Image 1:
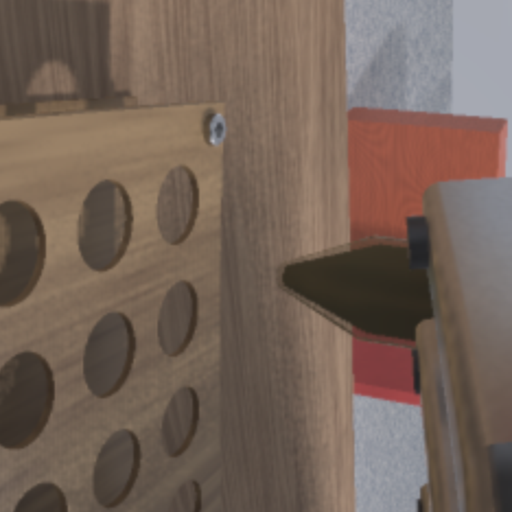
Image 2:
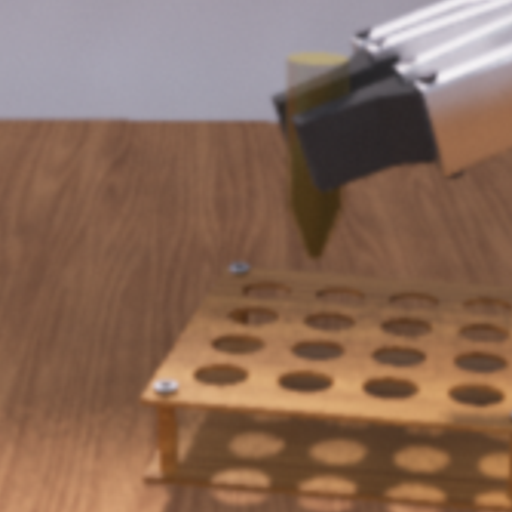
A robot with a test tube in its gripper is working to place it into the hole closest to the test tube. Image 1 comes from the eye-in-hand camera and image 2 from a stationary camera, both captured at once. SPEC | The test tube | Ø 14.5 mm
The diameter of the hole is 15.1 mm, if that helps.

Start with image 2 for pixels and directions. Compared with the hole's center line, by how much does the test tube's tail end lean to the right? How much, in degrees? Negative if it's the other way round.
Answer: 0

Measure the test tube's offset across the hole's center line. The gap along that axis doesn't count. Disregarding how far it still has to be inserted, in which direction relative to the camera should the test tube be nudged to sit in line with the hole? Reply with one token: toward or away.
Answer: toward
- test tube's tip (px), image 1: [281, 274]
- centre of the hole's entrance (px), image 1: [106, 225]
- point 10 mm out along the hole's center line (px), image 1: [157, 233]
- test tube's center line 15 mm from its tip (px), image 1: [382, 290]
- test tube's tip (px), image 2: [314, 258]
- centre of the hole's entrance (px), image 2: [305, 381]
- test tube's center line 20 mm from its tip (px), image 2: [316, 178]
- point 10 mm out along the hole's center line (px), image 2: [305, 345]
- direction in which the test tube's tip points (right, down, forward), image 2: [-0.03, 0.88, 0.48]
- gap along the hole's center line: 32.1 mm
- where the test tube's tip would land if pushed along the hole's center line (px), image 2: [313, 377]
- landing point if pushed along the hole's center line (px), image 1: [100, 245]

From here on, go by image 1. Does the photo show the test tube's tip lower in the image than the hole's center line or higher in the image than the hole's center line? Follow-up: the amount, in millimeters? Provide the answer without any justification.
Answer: 3.3 mm lower

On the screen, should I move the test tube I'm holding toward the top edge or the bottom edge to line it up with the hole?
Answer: top
